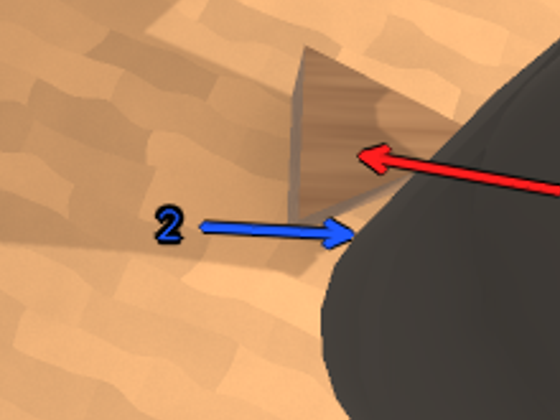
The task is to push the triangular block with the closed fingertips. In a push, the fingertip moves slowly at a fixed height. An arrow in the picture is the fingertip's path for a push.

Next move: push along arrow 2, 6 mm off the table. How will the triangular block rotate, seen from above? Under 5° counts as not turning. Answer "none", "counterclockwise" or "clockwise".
counterclockwise
